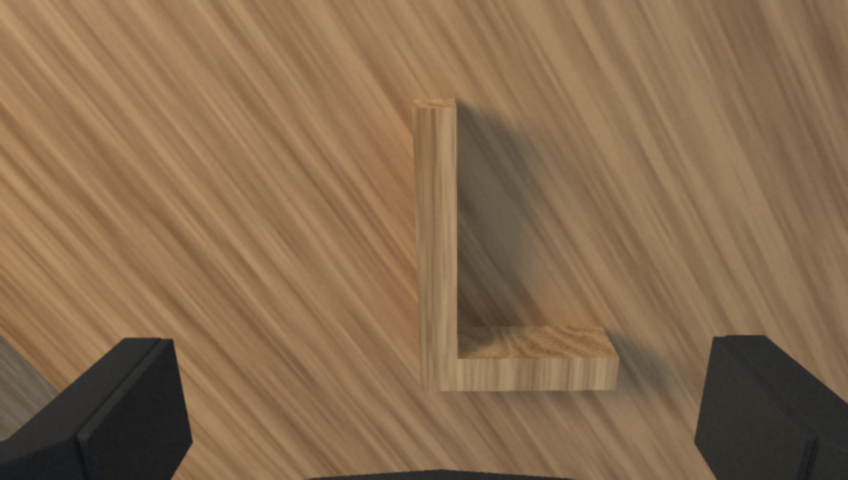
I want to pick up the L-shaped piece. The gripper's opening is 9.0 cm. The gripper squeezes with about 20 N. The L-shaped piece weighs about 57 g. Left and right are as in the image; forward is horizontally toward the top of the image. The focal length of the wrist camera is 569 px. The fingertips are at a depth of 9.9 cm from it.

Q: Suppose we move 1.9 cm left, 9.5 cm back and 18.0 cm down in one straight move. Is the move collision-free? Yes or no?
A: No

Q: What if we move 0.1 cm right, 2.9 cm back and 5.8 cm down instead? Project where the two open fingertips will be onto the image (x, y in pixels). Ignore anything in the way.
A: (284, 355) and (597, 354)
